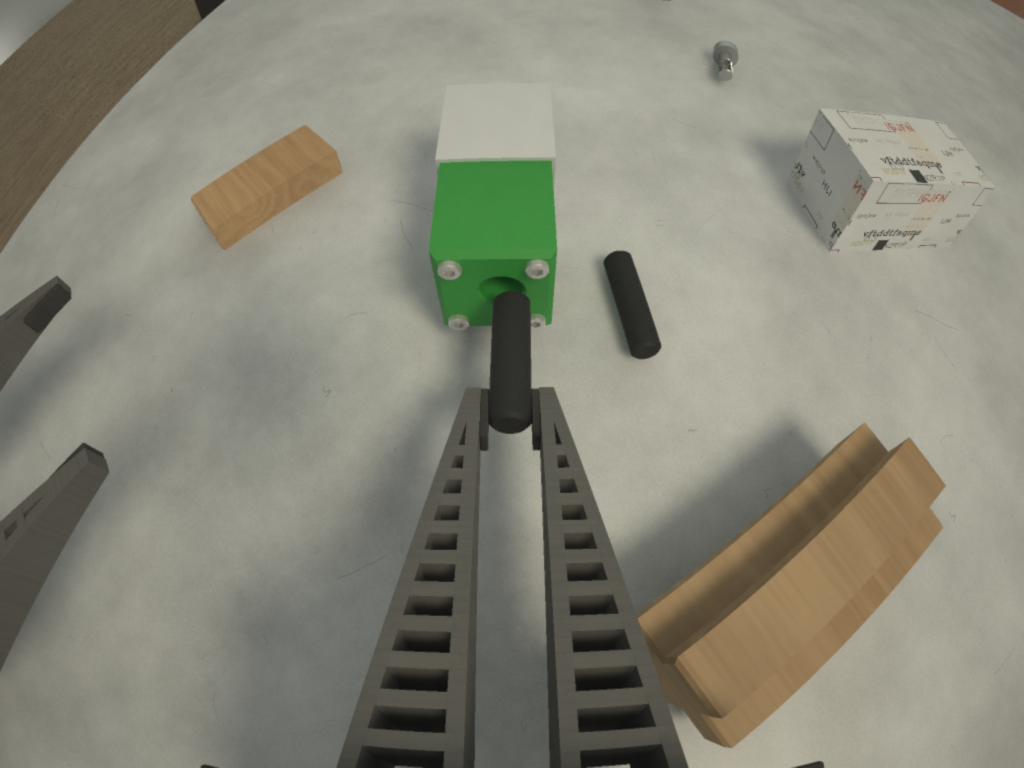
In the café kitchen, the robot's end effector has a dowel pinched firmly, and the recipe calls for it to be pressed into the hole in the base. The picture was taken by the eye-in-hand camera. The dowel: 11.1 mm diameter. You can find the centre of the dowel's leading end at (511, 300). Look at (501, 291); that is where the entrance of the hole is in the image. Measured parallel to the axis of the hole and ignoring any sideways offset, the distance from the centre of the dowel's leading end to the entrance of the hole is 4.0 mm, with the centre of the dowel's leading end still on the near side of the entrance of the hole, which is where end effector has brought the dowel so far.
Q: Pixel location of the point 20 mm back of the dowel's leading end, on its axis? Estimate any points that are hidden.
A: (510, 356)
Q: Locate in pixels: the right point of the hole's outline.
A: (523, 291)
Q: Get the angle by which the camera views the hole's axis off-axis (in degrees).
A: 53.7
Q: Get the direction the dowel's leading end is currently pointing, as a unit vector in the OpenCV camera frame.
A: [0.01, -0.85, 0.53]
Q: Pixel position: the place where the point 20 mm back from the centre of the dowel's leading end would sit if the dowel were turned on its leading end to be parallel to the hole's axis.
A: (511, 359)
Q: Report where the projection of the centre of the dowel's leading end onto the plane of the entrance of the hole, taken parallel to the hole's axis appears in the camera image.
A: (511, 289)
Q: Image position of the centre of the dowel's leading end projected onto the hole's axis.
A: (501, 302)
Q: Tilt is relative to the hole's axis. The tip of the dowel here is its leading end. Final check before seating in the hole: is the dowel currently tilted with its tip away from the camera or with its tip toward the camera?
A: It is tilted with its tip 5.8° away from the camera.
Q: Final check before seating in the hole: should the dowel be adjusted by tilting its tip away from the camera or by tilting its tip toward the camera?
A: It should be adjusted by tilting its tip 5.8° toward the camera.
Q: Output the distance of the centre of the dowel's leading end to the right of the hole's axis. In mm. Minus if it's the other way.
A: 3.0
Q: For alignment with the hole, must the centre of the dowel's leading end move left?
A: Yes
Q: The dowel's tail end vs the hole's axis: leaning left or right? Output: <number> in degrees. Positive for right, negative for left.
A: -0.6
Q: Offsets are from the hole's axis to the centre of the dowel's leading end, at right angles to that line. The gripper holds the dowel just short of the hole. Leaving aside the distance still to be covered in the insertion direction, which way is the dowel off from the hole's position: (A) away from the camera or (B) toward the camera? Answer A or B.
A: B
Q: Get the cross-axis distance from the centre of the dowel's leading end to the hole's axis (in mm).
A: 3.2
